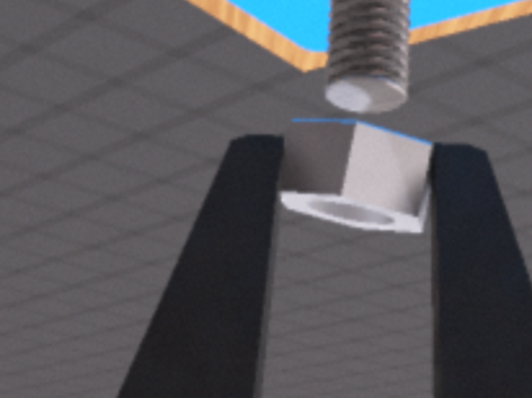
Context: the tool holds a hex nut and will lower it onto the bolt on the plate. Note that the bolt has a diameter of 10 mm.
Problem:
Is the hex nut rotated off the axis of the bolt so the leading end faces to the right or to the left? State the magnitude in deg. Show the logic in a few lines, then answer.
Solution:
Leading end at (364, 140)
10 mm back along its center line: (347, 225)
If it were straight, that would be at (361, 224)
The difference has a component of 13.6 px to the left
At about 8.93 px/mm, that's 13.6 / 8.93 = 1.5 mm
Its tail end leans asin(1.5 / 10) = 9° that way, so its leading end points to the right
=> 9° right
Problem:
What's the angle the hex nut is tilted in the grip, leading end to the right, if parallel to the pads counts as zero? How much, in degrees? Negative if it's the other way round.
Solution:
9
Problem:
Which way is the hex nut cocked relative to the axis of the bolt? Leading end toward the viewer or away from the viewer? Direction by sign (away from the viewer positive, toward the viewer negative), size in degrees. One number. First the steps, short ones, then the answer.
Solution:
Leading end at (364, 140)
10 mm back along its center line: (347, 225)
If it were straight, that would be at (361, 224)
The difference has a component of 4.0 px away from the viewer
At about 2.76 px/mm, that's 4.0 / 2.76 = 1.4 mm
Its tail end leans asin(1.4 / 10) = 8° that way, so its leading end points toward the viewer
=> -8
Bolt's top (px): (365, 97)
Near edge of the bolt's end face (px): (366, 80)
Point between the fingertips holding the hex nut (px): (358, 157)
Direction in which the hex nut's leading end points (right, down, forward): [0.20, -0.94, 0.27]
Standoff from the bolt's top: 5.4 mm
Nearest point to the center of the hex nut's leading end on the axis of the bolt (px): (364, 140)
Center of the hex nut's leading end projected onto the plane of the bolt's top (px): (366, 97)
